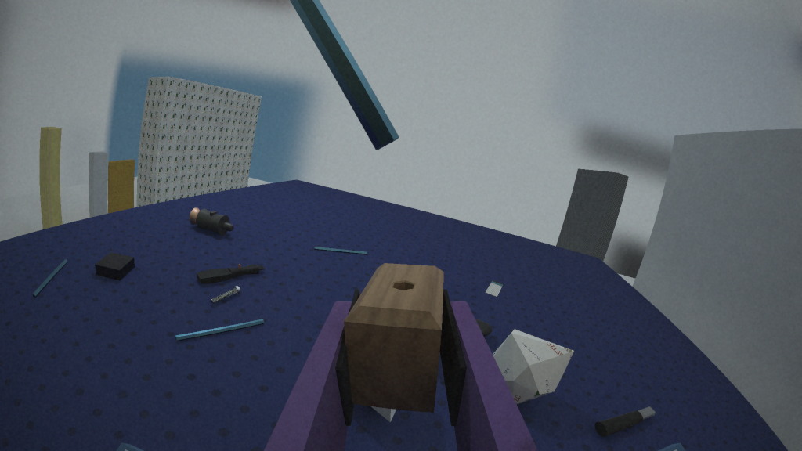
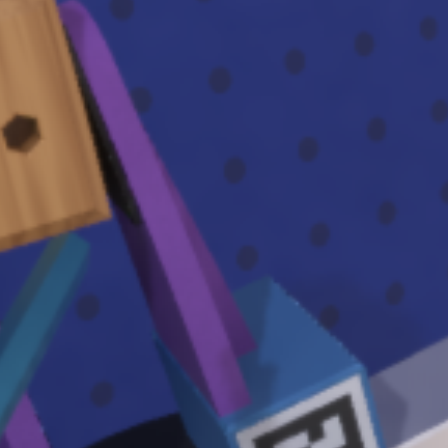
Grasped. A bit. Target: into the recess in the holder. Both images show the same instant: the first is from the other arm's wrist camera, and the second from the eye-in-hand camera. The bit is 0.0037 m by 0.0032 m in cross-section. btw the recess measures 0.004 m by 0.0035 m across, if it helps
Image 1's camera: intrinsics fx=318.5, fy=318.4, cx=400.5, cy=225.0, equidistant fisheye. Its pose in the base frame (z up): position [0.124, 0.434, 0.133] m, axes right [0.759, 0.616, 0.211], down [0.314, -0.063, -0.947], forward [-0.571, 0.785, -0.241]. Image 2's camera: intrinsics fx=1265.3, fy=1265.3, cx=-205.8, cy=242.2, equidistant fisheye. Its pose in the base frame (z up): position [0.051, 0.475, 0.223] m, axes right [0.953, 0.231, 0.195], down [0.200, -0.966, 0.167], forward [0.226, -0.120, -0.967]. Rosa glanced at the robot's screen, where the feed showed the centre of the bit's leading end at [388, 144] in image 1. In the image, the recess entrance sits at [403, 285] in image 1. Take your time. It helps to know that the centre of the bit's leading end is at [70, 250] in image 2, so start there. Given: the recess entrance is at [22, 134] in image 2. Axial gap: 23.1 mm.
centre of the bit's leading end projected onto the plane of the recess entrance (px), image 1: [386, 298]
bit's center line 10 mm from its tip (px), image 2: [36, 313]

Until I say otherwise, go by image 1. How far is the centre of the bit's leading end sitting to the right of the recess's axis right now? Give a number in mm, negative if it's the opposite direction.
-2.6

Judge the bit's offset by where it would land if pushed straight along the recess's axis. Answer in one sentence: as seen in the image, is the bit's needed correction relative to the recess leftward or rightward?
Its needed correction is rightward.

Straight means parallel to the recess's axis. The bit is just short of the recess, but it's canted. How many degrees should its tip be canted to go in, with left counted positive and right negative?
+30°

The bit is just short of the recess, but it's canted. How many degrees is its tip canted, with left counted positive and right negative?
-30°

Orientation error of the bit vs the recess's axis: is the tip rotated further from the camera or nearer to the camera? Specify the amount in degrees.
further, 3 degrees
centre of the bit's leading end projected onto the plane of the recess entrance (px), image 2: [20, 197]

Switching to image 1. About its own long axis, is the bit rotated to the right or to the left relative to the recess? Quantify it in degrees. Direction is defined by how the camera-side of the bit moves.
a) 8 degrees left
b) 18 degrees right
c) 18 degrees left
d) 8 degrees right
c

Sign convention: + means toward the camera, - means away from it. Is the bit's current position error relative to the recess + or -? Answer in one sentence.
The error is +.

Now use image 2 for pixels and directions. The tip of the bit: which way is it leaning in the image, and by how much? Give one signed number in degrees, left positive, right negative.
-25°

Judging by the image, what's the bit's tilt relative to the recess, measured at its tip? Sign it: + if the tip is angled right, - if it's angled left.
25°
